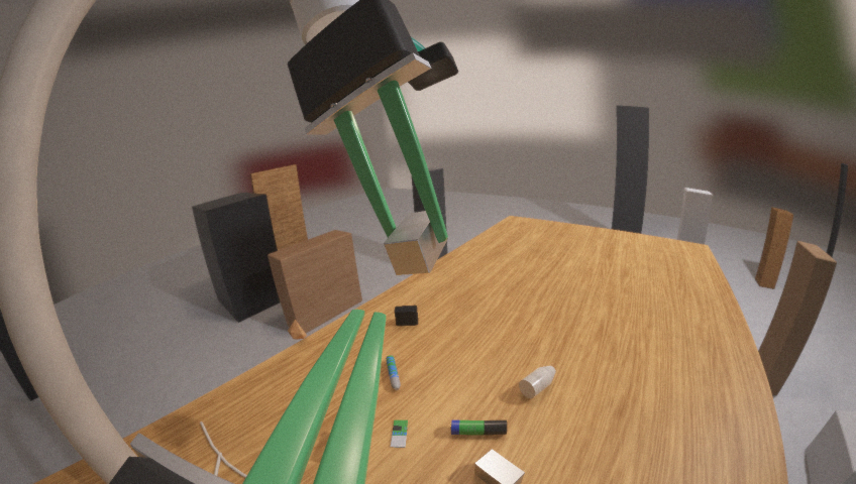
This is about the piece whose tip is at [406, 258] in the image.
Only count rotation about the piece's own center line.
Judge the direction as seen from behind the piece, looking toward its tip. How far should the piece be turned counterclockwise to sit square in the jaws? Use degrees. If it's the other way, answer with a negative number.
-11.7
